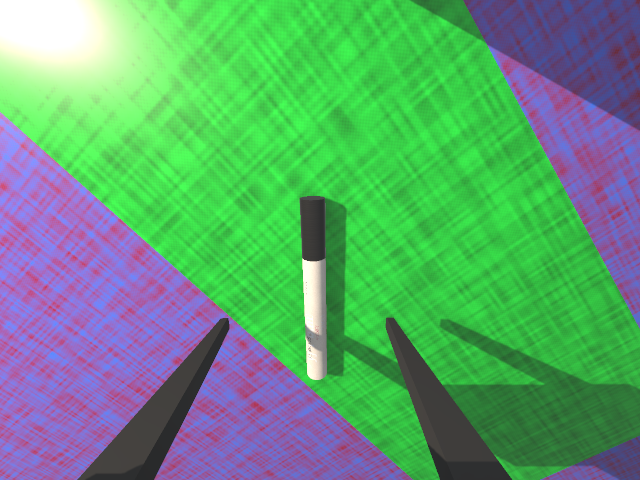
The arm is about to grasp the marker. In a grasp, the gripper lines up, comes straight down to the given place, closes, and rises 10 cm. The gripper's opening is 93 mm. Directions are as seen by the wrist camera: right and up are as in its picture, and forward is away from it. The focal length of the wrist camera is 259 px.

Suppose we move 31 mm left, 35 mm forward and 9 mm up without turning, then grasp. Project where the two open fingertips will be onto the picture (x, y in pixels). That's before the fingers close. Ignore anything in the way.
(203, 295) and (330, 294)

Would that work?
Yes
